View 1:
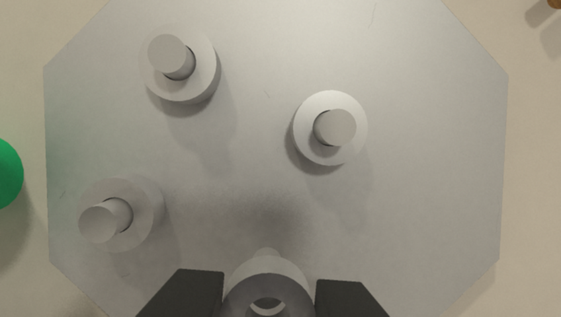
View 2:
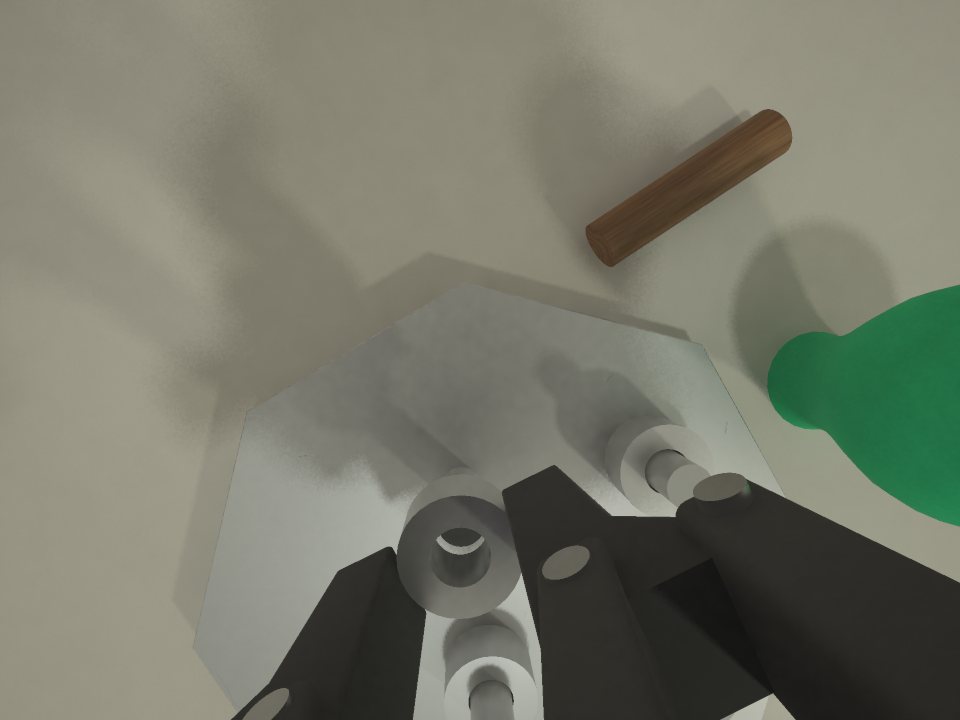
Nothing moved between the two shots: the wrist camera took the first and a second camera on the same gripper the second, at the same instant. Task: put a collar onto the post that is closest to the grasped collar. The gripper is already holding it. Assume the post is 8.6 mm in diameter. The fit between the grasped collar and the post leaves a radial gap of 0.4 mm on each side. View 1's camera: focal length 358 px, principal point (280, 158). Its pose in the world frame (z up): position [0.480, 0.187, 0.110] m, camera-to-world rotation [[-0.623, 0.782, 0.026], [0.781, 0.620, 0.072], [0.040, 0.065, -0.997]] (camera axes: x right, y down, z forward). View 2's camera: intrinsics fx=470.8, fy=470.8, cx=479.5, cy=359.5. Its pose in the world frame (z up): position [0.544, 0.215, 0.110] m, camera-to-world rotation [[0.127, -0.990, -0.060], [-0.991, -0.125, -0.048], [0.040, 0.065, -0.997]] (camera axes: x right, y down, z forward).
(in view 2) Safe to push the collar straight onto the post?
Yes. It's lined up and straight, so push it straight on.
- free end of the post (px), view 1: (267, 291)
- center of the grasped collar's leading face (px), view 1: (267, 296)
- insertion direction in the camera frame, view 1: [-0.04, -0.07, 1.00]
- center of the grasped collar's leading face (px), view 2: (460, 528)
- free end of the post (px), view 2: (461, 523)
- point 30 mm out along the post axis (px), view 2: (461, 630)
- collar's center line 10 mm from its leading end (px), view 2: (460, 555)
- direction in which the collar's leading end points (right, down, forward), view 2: [-0.04, -0.06, 1.00]
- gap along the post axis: 2.1 mm
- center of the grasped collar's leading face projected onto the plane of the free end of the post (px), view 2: (460, 523)
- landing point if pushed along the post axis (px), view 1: (267, 292)
